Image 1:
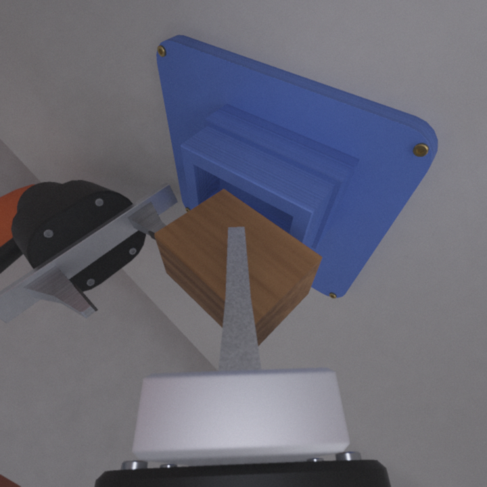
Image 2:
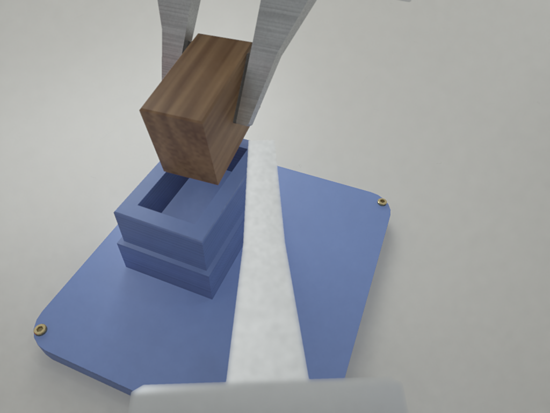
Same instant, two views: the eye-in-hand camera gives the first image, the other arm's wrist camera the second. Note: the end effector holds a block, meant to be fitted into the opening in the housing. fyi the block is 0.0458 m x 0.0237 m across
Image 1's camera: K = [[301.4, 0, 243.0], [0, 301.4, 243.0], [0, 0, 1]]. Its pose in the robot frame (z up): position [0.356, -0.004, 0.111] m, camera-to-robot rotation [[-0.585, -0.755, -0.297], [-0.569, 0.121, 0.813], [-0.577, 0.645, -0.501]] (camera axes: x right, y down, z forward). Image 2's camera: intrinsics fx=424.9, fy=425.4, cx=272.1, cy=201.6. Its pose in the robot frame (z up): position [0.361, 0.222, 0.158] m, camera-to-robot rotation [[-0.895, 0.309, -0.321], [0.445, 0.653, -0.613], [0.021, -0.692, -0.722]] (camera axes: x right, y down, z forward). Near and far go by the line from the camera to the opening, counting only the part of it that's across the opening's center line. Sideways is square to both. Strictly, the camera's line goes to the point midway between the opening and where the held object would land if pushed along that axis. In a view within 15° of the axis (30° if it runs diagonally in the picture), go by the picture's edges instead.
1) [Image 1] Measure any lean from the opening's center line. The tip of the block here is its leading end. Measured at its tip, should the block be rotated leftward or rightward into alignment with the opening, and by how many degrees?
Leftward, 9°
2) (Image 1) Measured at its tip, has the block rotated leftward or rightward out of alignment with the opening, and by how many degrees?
Rightward, 9°
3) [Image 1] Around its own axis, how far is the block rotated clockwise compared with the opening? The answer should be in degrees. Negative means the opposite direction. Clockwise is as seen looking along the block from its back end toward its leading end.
-2
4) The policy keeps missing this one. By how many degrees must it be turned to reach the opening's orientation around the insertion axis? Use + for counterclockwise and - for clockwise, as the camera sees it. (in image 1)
-2°
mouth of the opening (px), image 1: [239, 210]
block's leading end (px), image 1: [267, 240]
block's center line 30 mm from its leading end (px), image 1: [208, 288]
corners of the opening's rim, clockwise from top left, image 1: [193, 164], [293, 216], [283, 255], [198, 206]
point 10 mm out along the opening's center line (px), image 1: [224, 225]
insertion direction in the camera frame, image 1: [0.58, -0.64, 0.50]
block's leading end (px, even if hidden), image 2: [214, 138]
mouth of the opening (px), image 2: [196, 175]
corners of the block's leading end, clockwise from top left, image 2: [212, 99], [258, 108], [217, 184], [166, 171]
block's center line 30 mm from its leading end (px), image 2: [201, 80]
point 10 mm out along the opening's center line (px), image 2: [193, 155]
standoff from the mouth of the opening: 6.0 mm
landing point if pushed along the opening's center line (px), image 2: [216, 149]
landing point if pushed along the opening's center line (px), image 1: [275, 230]
